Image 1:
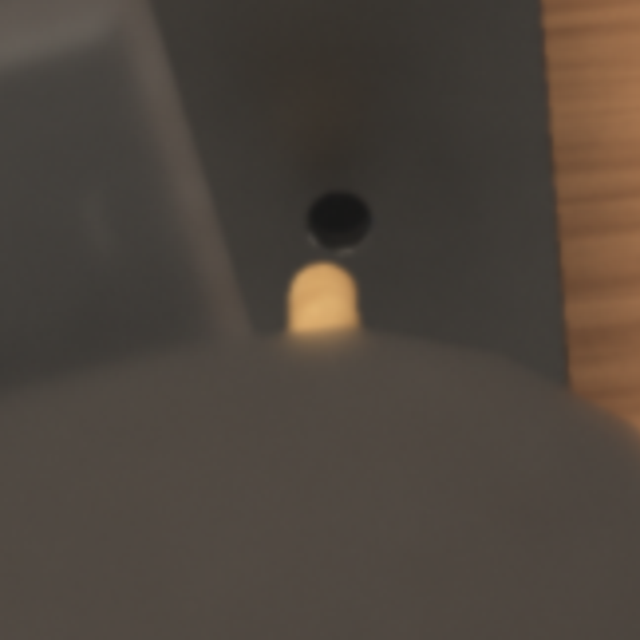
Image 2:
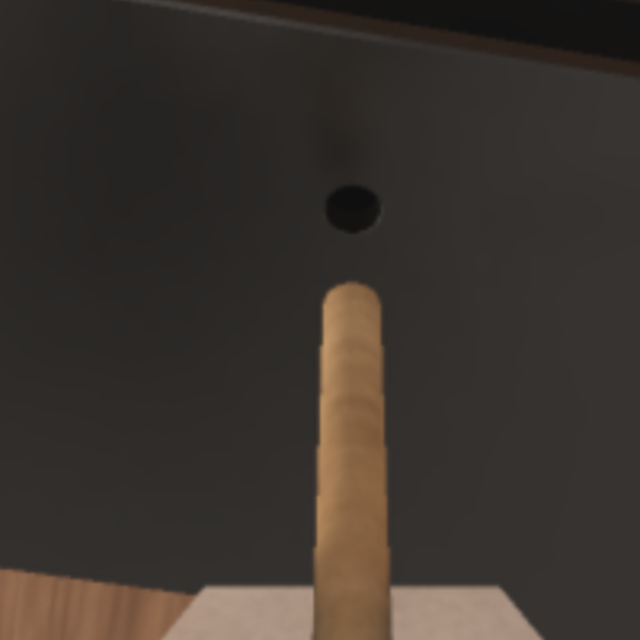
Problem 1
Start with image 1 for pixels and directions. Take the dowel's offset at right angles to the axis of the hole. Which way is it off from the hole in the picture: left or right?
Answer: Left

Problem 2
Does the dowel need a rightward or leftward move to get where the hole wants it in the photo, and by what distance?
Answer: Rightward, 1.3 mm
